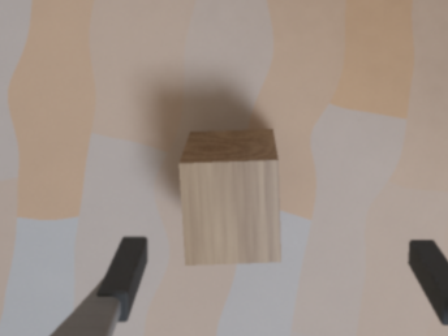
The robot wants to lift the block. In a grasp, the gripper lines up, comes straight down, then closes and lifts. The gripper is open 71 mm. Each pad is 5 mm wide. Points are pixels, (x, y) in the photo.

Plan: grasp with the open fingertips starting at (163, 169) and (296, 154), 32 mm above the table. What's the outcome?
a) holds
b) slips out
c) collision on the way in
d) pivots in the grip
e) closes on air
a
